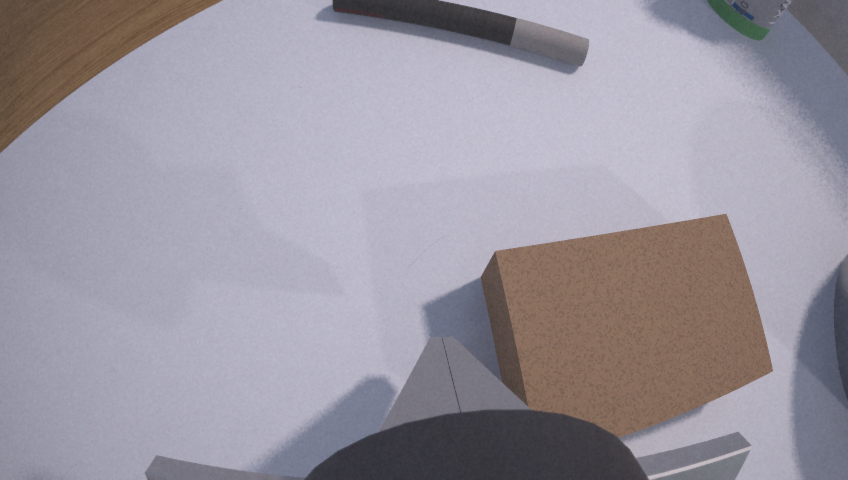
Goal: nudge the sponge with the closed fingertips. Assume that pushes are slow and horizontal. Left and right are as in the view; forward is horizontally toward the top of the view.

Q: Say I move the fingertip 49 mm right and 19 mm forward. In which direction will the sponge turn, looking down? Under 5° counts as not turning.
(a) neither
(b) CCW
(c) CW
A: c
